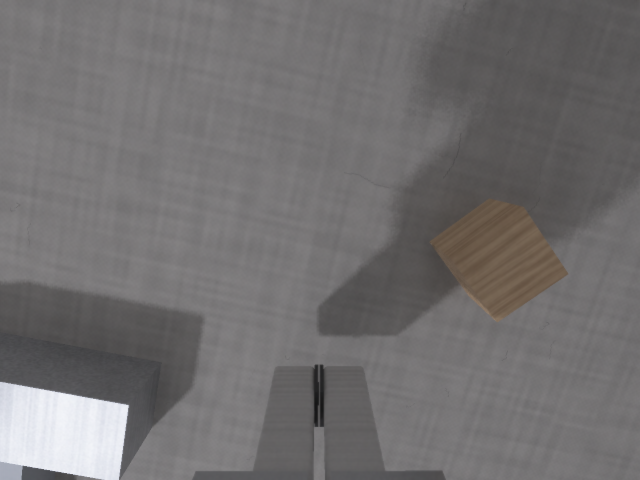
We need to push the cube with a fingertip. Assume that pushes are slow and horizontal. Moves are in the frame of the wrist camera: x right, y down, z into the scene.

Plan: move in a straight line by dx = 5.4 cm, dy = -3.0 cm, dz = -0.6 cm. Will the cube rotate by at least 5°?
Yes.
